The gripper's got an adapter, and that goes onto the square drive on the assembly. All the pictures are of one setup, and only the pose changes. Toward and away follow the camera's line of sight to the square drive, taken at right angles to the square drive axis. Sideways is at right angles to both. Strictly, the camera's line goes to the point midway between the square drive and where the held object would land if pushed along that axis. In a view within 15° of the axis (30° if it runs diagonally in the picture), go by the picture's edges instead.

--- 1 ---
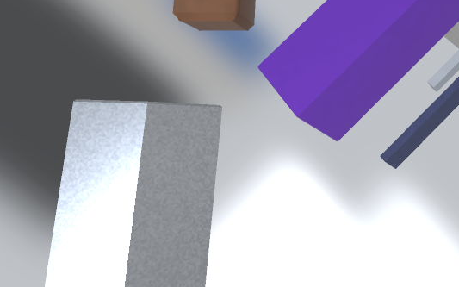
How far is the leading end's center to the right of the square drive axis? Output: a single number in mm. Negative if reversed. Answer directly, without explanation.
-8
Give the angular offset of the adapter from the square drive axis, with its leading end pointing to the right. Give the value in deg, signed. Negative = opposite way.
2
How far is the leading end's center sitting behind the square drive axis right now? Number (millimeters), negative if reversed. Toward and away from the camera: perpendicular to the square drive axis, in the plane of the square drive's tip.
6
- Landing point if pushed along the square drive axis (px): (161, 29)

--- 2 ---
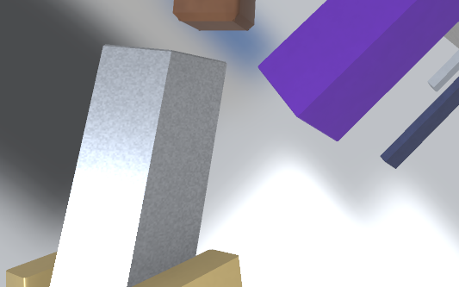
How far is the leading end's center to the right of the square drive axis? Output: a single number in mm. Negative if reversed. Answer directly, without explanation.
-7
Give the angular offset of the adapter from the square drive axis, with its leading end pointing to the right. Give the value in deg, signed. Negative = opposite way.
6
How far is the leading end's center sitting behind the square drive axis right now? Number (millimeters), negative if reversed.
16
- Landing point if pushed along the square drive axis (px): (167, 39)

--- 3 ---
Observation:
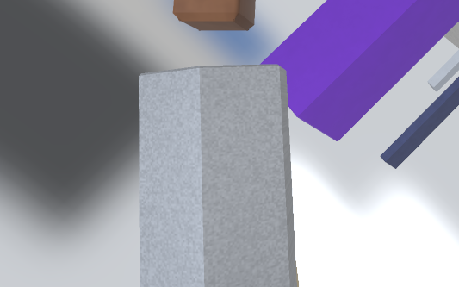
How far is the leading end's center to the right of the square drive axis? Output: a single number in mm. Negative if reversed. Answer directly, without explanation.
1
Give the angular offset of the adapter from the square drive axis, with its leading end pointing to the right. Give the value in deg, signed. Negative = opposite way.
-5
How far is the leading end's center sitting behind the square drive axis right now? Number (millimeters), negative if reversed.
1
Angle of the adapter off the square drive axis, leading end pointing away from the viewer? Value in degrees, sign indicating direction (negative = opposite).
-1
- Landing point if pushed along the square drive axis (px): (221, 27)

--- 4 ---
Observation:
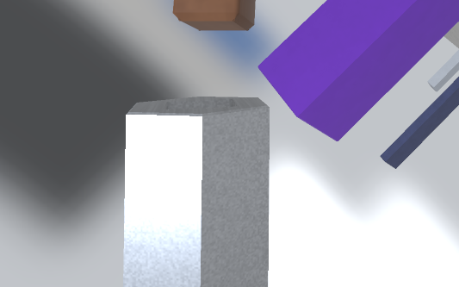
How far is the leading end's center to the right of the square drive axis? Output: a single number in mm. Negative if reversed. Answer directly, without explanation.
-1
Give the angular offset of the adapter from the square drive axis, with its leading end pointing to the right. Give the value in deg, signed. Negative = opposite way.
-3
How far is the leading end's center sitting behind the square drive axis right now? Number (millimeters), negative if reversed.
4
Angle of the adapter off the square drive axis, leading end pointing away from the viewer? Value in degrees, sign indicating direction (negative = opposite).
-9
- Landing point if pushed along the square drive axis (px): (206, 29)

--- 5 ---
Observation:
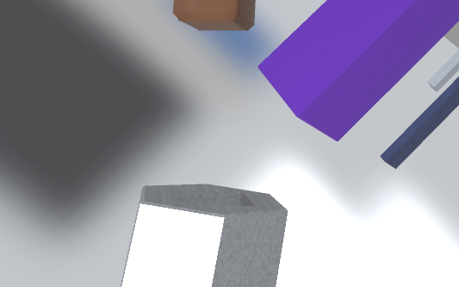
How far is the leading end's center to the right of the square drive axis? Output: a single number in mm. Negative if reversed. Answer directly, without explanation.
1
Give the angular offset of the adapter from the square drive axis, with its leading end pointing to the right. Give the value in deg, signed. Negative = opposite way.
7
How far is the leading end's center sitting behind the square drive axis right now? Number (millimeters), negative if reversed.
1
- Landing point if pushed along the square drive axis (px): (224, 27)
